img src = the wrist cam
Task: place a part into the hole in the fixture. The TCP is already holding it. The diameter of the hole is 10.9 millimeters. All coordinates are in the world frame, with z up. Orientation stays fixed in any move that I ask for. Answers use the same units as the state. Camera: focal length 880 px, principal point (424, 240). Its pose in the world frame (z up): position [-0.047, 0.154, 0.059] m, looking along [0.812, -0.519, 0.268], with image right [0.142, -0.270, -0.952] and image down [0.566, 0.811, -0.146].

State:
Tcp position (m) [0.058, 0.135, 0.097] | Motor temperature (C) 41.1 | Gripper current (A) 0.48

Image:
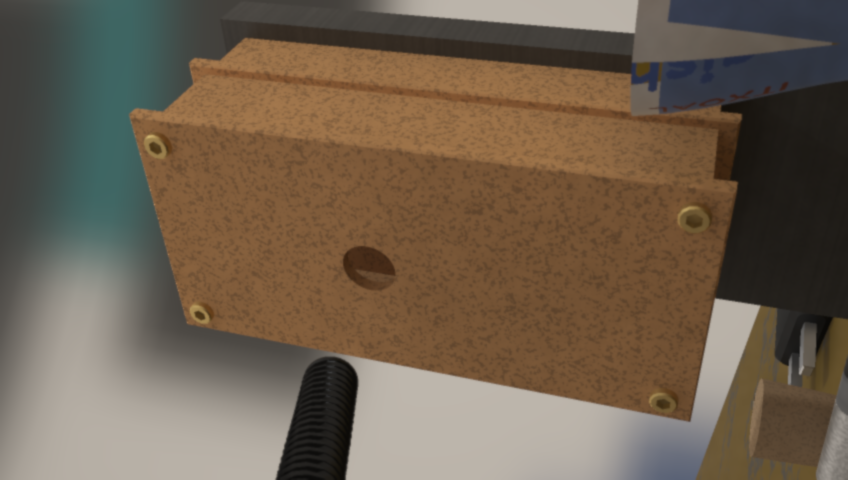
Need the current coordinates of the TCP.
[0.058, 0.135, 0.097]
